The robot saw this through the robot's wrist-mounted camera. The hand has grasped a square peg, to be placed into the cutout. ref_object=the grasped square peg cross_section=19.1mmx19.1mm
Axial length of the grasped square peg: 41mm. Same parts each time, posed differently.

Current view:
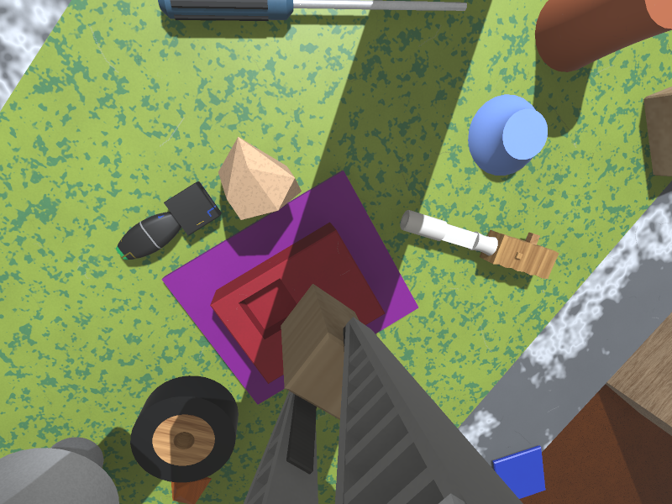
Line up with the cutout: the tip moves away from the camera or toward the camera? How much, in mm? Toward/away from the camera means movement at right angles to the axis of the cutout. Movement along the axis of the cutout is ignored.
Away, 4.5 mm
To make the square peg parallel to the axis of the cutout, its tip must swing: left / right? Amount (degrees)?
0 deg
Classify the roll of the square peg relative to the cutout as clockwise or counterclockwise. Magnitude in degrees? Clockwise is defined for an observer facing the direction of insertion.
Counterclockwise, 23 deg
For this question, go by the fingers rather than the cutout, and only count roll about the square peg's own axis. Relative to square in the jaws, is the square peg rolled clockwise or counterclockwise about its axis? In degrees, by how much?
0 deg
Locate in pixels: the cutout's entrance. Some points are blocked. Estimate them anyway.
(272, 309)
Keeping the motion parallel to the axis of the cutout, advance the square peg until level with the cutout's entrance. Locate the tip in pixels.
(311, 293)

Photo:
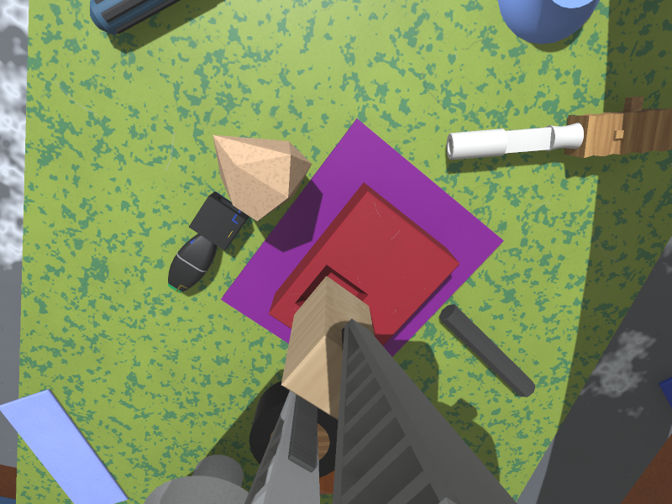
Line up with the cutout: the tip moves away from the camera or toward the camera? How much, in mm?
0.0 mm
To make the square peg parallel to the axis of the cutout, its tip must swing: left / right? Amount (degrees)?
0 deg
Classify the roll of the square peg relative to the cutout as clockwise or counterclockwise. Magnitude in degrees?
0 deg
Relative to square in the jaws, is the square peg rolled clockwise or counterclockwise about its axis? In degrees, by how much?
0 deg
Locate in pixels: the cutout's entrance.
(331, 298)
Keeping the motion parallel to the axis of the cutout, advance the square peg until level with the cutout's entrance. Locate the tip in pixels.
(331, 298)

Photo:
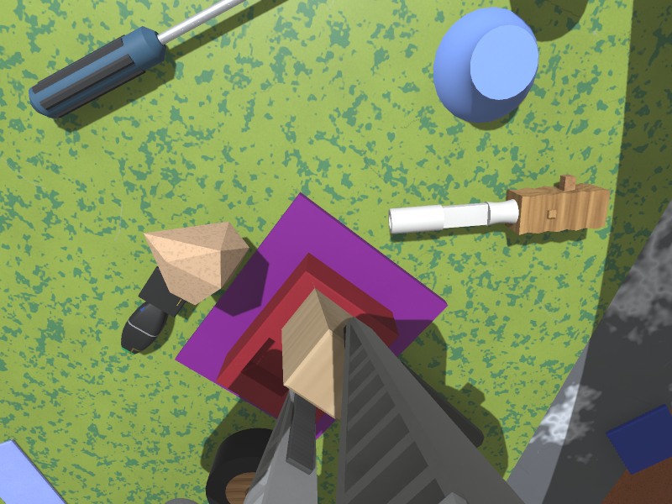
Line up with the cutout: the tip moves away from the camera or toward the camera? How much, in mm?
Away, 25.0 mm
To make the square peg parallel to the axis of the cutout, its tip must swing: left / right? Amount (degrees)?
Right, 6 deg
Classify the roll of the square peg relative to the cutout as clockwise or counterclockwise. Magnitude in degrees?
Clockwise, 2 deg
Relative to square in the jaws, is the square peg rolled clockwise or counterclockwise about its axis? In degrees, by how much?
Clockwise, 2 deg
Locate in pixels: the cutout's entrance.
(275, 368)
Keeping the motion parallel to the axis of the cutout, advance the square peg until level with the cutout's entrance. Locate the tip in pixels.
(318, 317)

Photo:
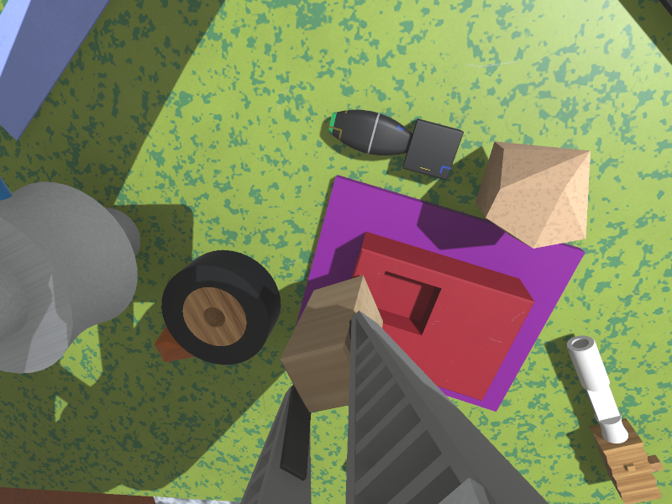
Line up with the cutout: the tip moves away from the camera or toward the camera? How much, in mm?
Toward, 2.7 mm
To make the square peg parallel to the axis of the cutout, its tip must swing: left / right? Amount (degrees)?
Left, 1 deg
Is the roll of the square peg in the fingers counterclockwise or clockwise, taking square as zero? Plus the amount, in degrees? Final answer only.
Clockwise, 30 deg
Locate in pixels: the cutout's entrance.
(404, 304)
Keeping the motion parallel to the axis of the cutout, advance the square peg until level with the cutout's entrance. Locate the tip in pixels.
(349, 303)

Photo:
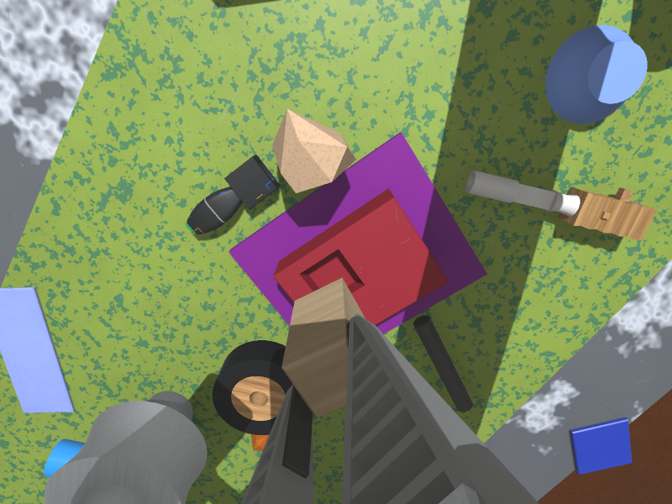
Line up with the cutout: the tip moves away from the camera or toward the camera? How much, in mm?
Away, 0.1 mm
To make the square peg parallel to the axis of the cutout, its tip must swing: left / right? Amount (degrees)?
Right, 1 deg
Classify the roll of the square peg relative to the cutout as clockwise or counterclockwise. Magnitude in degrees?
Clockwise, 7 deg
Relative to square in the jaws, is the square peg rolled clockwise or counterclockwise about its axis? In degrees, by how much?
Clockwise, 24 deg
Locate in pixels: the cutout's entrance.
(332, 279)
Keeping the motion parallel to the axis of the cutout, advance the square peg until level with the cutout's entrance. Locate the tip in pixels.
(332, 279)

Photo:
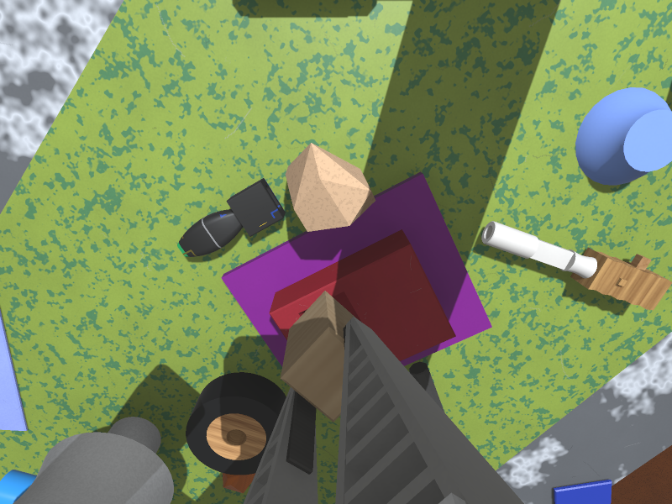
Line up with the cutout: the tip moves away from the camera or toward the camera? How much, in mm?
Away, 4.5 mm
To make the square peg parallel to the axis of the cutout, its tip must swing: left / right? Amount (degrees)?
Right, 2 deg
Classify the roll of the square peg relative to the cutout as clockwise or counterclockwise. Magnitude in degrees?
Counterclockwise, 19 deg
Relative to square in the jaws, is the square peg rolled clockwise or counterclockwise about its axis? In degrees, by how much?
Clockwise, 5 deg
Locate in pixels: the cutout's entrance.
(333, 322)
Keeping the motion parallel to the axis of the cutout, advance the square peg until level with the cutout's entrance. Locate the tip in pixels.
(326, 312)

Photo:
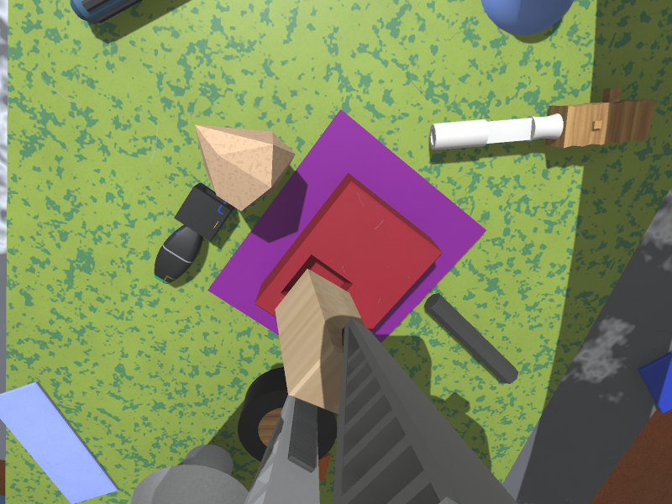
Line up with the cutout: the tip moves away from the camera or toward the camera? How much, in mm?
Away, 1.3 mm
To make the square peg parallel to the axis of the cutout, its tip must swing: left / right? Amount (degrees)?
Right, 12 deg
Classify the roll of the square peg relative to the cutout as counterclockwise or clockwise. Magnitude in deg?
0 deg
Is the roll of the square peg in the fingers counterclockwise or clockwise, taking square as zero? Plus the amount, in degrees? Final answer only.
0 deg
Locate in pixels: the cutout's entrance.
(316, 288)
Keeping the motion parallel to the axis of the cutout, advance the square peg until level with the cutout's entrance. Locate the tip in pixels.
(313, 285)

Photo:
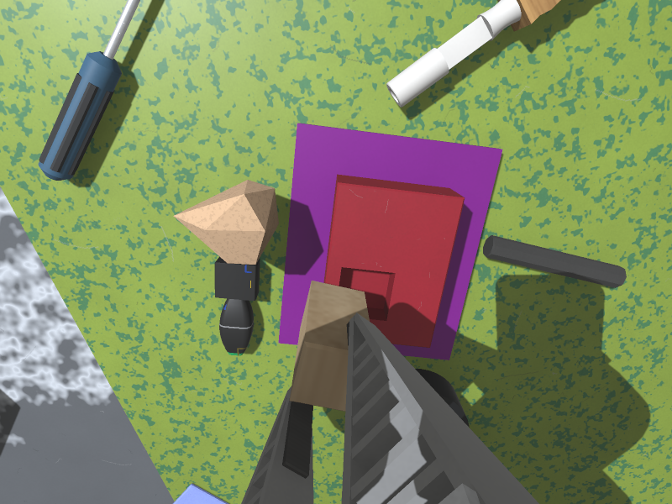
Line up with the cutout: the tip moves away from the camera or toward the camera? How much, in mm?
Toward, 1.3 mm
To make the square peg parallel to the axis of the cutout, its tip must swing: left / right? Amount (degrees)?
0 deg
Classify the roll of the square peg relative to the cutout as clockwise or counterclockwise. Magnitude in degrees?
Clockwise, 7 deg
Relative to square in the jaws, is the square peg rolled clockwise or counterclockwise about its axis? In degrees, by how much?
Counterclockwise, 24 deg
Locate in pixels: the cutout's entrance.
(364, 294)
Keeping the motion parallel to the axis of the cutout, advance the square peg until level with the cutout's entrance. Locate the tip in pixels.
(331, 300)
